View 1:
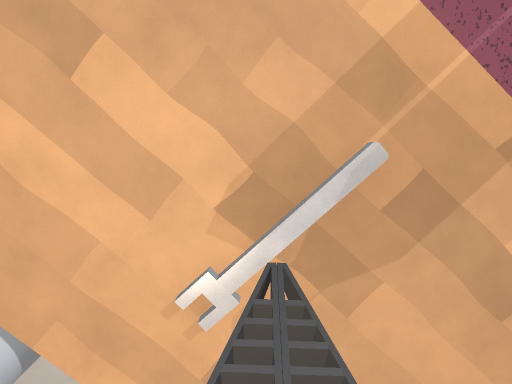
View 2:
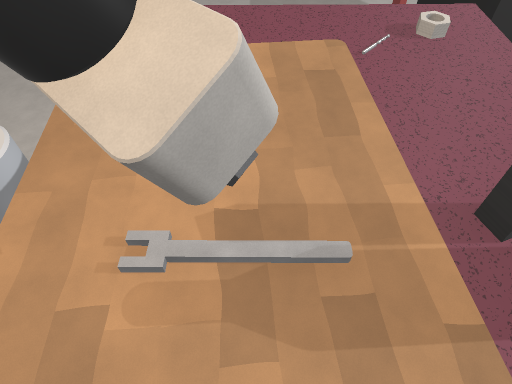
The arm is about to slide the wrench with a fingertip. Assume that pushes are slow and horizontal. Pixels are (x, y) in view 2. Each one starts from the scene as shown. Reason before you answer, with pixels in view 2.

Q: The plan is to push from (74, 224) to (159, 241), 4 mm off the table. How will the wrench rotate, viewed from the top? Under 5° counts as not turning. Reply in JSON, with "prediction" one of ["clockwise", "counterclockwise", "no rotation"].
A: Center of mass: (226, 251)
Looking along the push, its line passes 3 mm right of the center of mass.
That leaves almost no lever to turn it.
Answer: {"prediction": "no rotation"}

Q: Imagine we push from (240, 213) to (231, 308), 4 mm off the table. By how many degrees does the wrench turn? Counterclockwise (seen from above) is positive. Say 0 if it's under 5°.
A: Center of mass: (226, 251)
Looking along the push, its line passes 8 mm left of the center of mass.
Pushing on the left turns it clockwise.
Answer: -40

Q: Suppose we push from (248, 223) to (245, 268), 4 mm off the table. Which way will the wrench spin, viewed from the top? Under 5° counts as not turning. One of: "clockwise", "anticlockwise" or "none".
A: Center of mass: (226, 251)
Looking along the push, its line passes 15 mm left of the center of mass.
Pushing on the left turns it clockwise.
Answer: clockwise

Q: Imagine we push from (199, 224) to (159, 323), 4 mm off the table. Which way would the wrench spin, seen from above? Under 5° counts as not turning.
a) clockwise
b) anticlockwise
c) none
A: Center of mass: (226, 251)
Looking along the push, its line passes 29 mm right of the center of mass.
Pushing on the right turns it counterclockwise.
Answer: b

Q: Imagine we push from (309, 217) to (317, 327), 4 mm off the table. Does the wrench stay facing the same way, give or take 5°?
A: Center of mass: (226, 251)
Looking along the push, its line passes 66 mm left of the center of mass.
Pushing on the left turns it clockwise.
Answer: No.

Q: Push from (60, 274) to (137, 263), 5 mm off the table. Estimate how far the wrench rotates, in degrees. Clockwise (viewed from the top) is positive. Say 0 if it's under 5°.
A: Center of mass: (226, 251)
The line of the push goes through the center of mass.
That leaves almost no lever to turn it.
Answer: 0

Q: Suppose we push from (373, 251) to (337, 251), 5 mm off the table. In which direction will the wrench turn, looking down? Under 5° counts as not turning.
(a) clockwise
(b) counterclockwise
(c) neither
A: Center of mass: (226, 251)
The line of the push goes through the center of mass.
That leaves almost no lever to turn it.
Answer: c

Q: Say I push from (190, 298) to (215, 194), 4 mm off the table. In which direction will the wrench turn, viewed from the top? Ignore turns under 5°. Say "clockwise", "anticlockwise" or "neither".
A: Center of mass: (226, 251)
Looking along the push, its line passes 19 mm left of the center of mass.
Pushing on the left turns it clockwise.
Answer: clockwise
